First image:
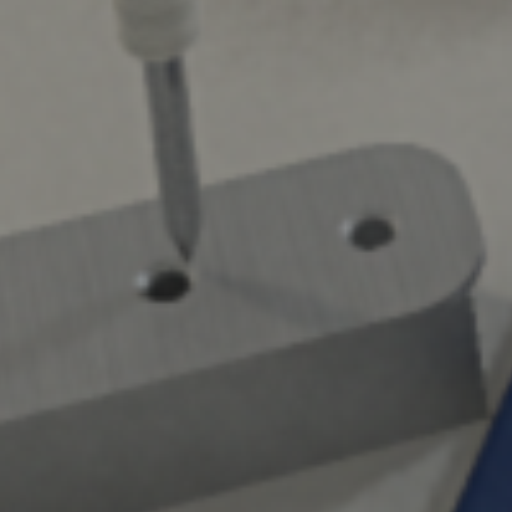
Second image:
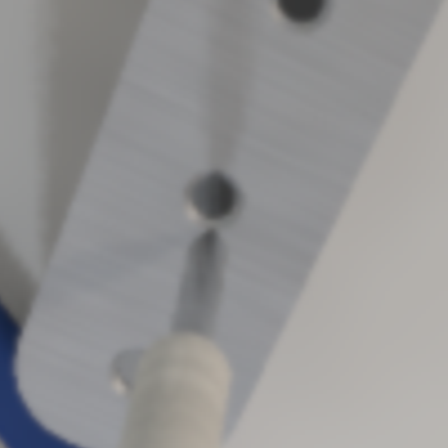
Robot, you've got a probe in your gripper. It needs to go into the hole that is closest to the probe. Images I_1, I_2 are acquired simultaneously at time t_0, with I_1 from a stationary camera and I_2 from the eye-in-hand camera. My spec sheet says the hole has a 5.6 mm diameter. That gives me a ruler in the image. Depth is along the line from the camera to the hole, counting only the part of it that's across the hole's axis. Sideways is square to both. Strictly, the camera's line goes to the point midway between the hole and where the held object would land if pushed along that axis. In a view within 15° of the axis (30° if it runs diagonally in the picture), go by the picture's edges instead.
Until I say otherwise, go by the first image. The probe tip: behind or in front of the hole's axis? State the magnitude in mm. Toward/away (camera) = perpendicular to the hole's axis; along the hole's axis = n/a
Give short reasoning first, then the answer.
The first image: tip at (188, 261), hole at (166, 281)
The second image: tip at (212, 230), hole at (213, 200)
Let g be the gap along the axis, d the offset away from the first image's camera, and s the offset to the right in the first image
s ≈ 3.1 mm
In the first image it looks 1.7 mm out along the axis: 0.7 g + 0.72 d = 1.7
In the second image it looks 0.5 mm across the axis (right is positive): 0.97 d - 0.26 s = 0.5
Solving: g = 1.0 mm, d = 1.3 mm
So: Behind, 1.3 mm
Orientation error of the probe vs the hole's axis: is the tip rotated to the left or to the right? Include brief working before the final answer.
Tip at (188, 261)
30 mm back along its center line: (166, 85)
If it were straight, that would be at (150, 87)
The difference has a component of 15.7 px to the right
At about 8.71 px/mm, that's 15.7 / 8.71 = 1.8 mm
Its back end leans asin(1.8 / 30) = 3° that way, so its tip points to the left
So: Left
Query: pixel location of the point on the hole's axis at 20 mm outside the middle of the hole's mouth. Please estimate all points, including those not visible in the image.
(141, 167)
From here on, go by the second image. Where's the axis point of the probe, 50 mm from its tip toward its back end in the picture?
(173, 431)
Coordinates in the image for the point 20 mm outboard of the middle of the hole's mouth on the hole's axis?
(204, 258)
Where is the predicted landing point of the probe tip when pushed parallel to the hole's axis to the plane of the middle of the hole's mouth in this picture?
(213, 227)
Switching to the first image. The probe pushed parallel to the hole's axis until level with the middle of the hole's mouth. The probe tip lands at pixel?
(190, 267)
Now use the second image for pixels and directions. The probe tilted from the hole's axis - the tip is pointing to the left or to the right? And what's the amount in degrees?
Right, 1°
